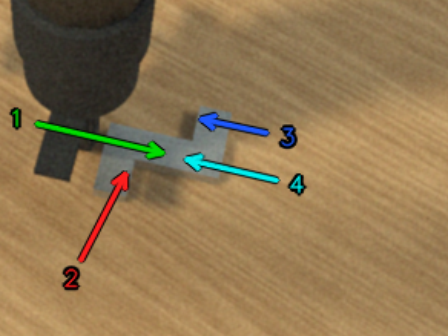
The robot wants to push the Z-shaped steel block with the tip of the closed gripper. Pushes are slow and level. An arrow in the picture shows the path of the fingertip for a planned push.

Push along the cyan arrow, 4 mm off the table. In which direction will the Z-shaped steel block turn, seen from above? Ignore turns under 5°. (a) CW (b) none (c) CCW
b
